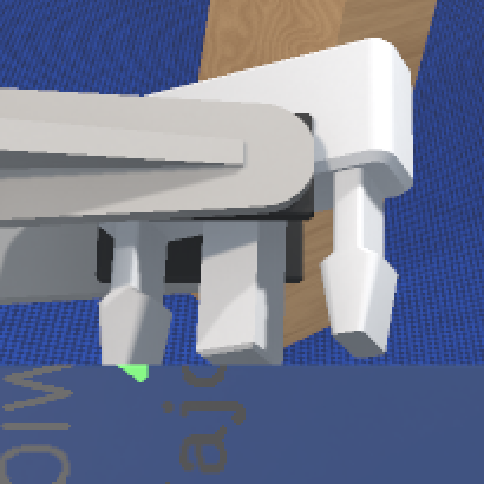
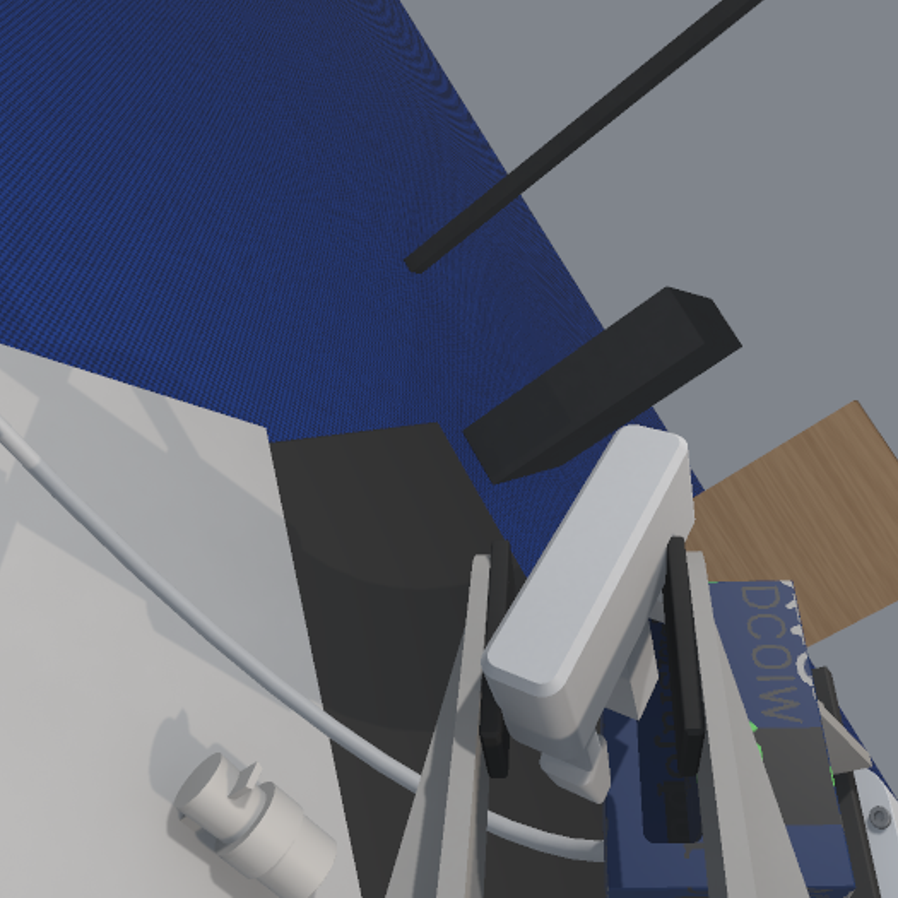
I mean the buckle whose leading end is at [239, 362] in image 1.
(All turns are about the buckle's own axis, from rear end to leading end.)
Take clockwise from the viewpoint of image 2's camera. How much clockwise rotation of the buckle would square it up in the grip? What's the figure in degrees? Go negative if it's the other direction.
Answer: -27.1
